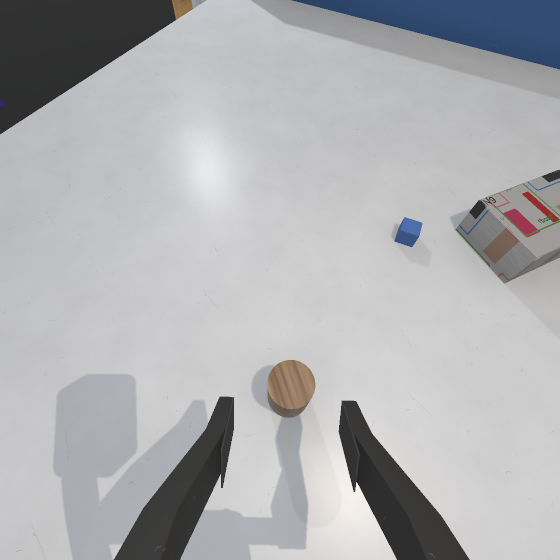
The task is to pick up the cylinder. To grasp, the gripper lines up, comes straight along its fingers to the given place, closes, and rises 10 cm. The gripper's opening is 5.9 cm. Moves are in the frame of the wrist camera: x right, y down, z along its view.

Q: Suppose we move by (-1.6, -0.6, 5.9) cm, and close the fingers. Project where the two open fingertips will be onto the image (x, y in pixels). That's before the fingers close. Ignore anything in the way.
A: (223, 371) and (303, 373)

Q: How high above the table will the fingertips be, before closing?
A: 4.0 cm

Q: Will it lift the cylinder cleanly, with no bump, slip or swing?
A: No.

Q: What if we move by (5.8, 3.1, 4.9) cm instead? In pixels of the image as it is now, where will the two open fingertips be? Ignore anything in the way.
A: (325, 428) and (408, 431)

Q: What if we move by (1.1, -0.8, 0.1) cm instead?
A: (254, 397) and (359, 400)
